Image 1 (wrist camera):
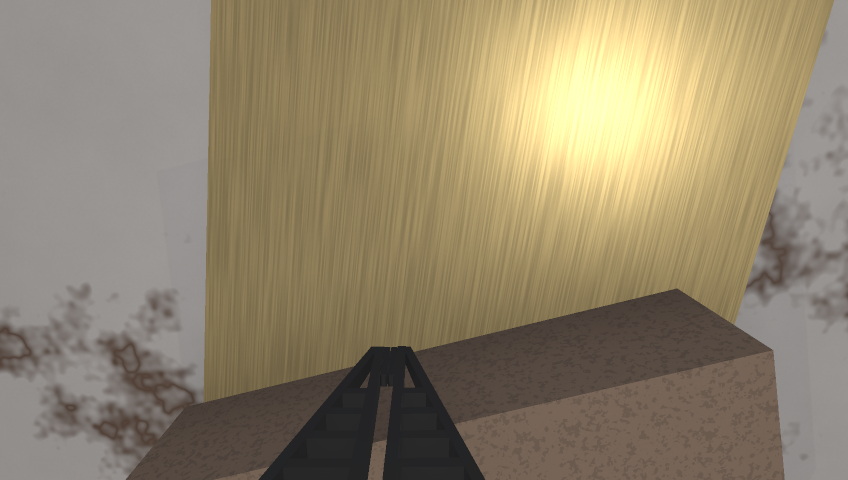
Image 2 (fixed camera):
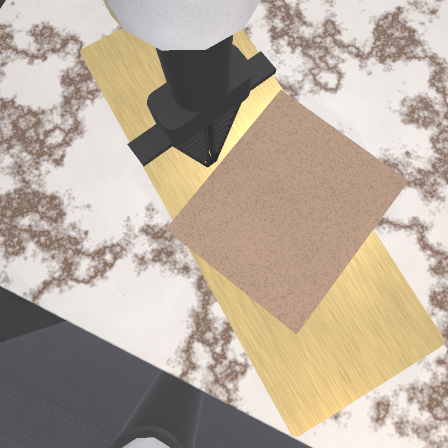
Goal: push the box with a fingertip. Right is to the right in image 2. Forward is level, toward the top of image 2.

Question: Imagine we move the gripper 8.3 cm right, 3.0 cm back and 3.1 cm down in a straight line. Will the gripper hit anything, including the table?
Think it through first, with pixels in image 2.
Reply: Path of the gripper's tip: (211, 163) to (278, 194)
Height above the table: 2.5 cm to -0.7 cm
After 0.9 cm, a finger hits the box at (229, 152).
Answer: Yes.
